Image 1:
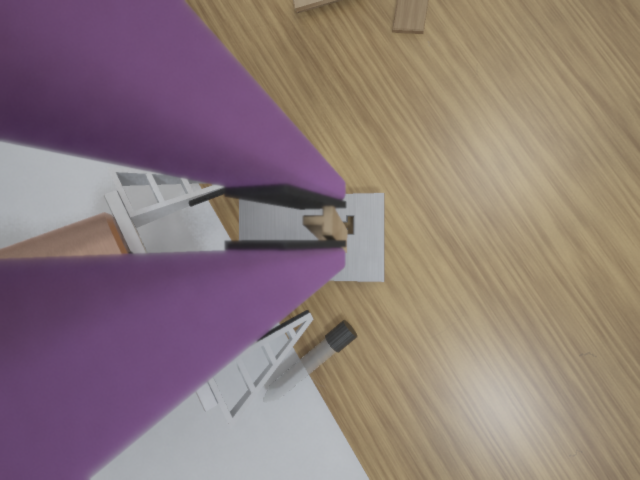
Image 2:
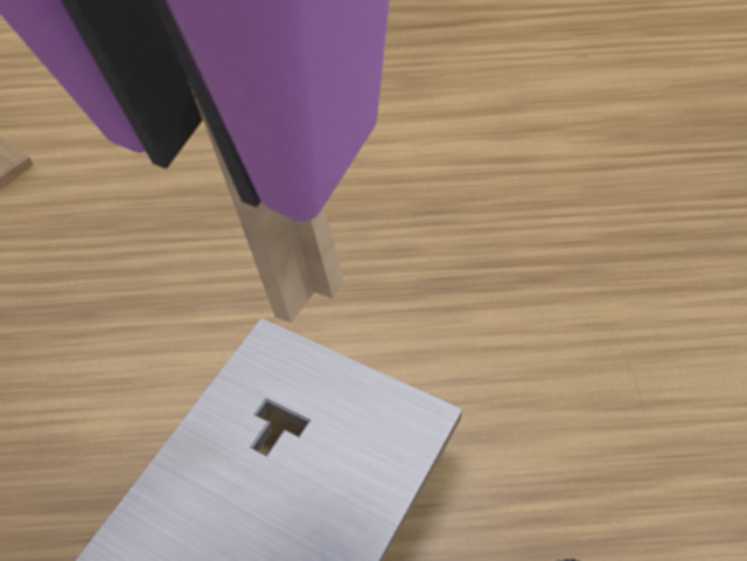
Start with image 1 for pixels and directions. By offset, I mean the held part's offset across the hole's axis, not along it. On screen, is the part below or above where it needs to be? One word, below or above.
below
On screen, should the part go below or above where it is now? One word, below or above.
above
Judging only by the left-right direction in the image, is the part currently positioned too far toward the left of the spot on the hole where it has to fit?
No
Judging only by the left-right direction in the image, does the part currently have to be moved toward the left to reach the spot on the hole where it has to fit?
Yes
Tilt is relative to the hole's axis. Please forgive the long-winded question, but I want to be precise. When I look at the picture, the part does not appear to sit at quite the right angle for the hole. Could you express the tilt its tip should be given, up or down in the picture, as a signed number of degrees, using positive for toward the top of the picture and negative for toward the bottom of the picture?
+8°
